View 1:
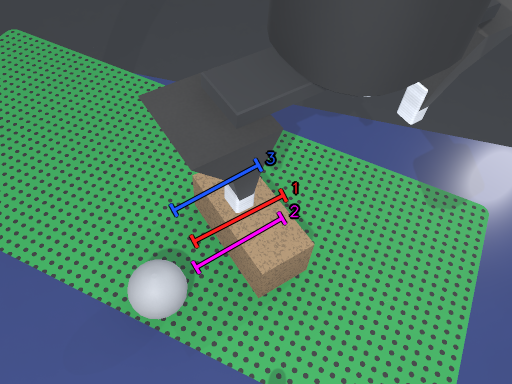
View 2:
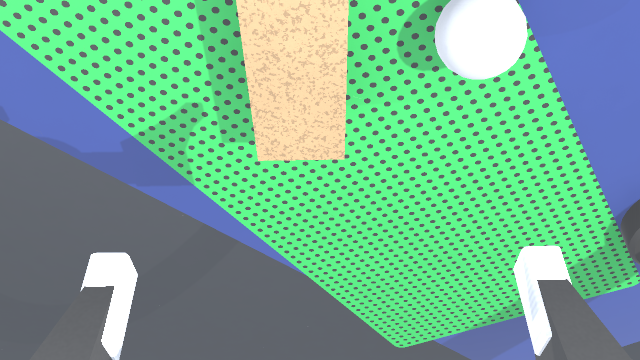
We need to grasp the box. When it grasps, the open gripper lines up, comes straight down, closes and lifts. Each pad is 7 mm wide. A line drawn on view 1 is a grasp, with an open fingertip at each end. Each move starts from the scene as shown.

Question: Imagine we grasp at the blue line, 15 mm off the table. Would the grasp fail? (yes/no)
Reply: no

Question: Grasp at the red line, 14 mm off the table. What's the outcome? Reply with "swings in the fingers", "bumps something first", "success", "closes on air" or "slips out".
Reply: success

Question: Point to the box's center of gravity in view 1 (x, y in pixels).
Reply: (249, 222)
